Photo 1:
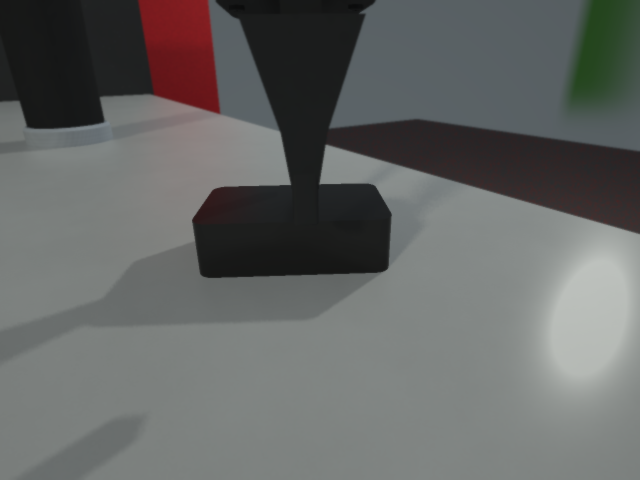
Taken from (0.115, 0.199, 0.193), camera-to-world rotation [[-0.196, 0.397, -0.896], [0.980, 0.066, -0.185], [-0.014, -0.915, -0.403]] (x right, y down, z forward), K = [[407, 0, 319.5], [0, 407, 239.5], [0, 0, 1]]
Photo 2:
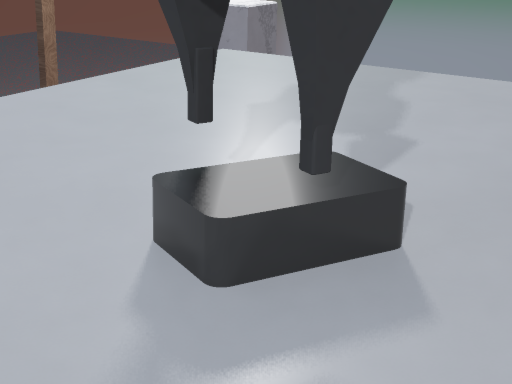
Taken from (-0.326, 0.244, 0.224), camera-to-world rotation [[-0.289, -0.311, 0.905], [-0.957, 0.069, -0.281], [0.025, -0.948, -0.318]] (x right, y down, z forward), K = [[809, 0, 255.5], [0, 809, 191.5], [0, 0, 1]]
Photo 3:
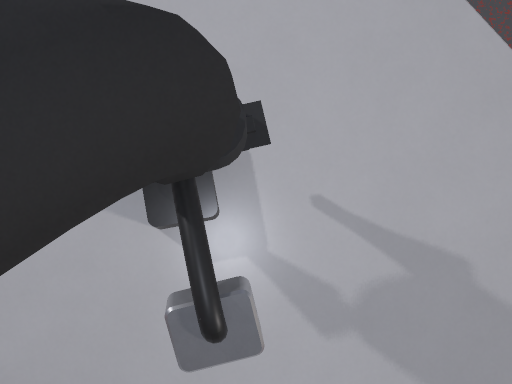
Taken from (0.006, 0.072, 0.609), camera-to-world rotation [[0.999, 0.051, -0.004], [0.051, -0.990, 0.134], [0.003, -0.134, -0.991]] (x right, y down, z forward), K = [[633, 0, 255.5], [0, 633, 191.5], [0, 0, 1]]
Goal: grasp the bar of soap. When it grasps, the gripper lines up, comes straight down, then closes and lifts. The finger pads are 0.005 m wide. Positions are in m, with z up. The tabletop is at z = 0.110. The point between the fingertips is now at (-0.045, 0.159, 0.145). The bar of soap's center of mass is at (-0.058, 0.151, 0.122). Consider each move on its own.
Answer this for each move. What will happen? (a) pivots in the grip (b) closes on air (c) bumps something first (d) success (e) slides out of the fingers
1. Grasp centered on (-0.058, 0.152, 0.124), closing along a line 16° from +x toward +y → d
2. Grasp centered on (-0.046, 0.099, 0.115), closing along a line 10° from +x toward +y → b
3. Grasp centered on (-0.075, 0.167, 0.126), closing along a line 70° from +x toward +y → e
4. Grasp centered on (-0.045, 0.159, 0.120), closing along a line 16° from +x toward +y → c
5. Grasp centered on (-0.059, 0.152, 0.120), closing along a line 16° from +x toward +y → d
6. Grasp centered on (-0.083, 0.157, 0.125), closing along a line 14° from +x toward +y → c
